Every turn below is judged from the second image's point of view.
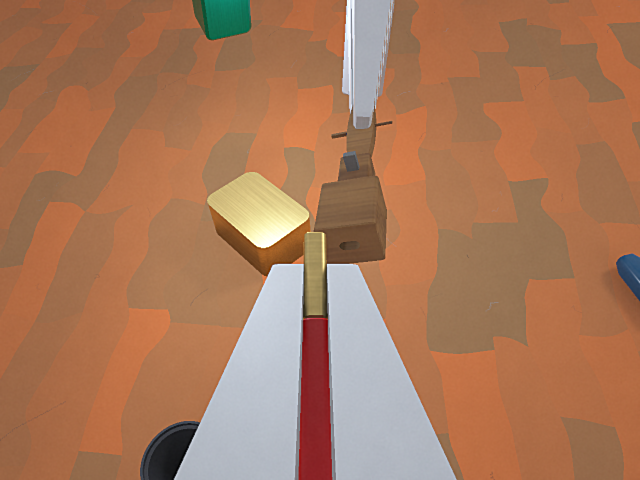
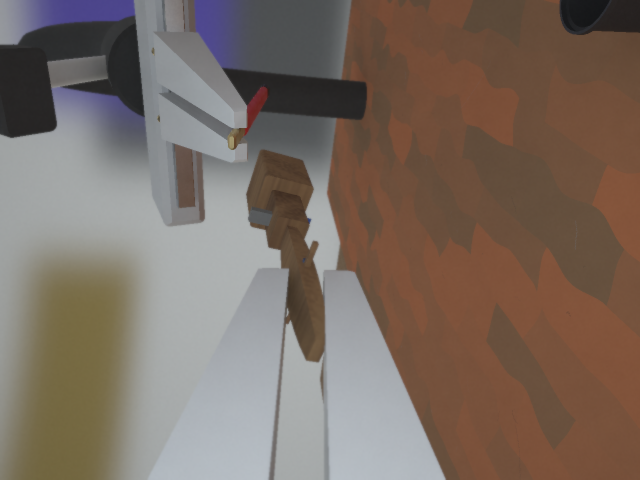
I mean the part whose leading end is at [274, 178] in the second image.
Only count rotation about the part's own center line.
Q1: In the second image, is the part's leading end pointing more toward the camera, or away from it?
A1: away

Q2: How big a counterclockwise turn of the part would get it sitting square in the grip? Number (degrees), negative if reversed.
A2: 17.7
